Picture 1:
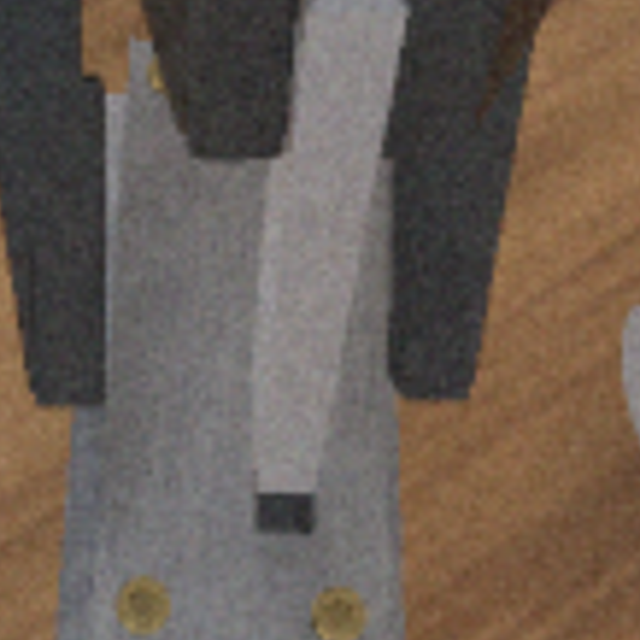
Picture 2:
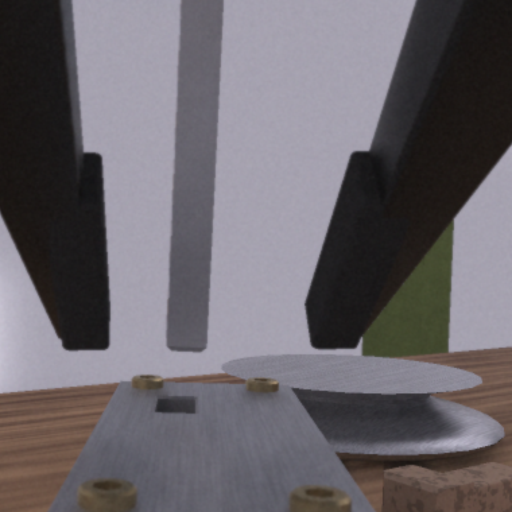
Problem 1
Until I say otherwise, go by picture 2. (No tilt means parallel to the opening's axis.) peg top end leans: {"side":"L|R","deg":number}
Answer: {"side":"R","deg":1.6}
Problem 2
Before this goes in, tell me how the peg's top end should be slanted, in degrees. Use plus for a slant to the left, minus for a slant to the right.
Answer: +1.6°
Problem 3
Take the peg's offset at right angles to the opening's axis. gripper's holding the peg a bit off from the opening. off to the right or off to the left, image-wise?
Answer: to the right
